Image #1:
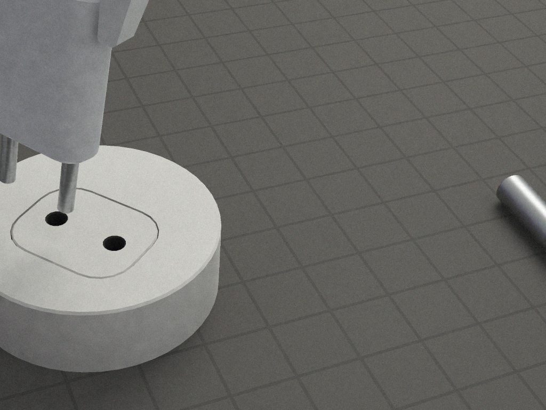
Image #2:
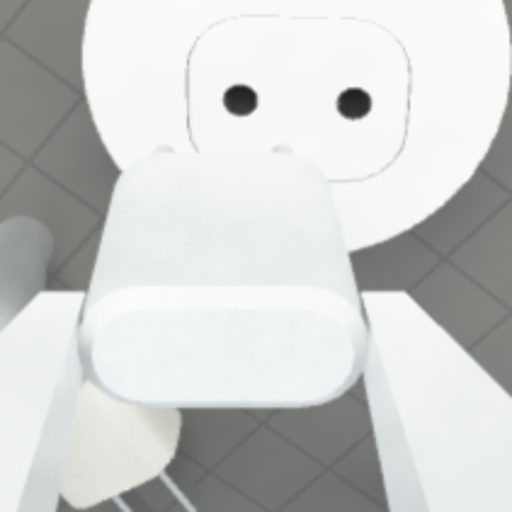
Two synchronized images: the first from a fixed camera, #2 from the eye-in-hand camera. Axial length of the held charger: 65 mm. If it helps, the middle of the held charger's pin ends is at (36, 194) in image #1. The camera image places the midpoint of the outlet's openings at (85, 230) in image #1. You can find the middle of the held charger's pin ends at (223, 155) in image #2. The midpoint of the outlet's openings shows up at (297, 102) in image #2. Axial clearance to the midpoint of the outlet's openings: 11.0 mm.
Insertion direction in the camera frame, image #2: [0.09, -0.46, 0.88]
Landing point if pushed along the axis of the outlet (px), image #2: (228, 127)
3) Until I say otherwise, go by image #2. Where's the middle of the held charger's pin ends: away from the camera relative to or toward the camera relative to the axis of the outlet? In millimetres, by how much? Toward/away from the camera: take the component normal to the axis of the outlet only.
Away, 6.3 mm
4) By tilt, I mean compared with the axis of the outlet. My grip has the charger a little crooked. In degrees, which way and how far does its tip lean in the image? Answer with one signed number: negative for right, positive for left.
4°
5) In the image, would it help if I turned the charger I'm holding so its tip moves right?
Yes
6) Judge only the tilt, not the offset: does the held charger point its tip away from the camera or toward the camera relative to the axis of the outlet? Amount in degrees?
Away, 8°
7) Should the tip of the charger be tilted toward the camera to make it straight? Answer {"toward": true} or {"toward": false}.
{"toward": true}
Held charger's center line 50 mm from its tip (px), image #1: (50, 25)
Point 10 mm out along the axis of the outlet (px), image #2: (295, 127)
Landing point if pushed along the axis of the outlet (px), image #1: (39, 226)
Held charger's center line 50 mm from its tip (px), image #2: (223, 294)
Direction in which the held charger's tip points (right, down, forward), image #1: [-0.20, 0.80, 0.57]
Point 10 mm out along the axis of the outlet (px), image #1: (83, 202)
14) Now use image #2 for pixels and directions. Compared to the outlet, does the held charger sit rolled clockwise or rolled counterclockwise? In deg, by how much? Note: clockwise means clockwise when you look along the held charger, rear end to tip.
0°
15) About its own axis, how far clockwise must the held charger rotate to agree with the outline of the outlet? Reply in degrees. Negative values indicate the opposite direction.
0
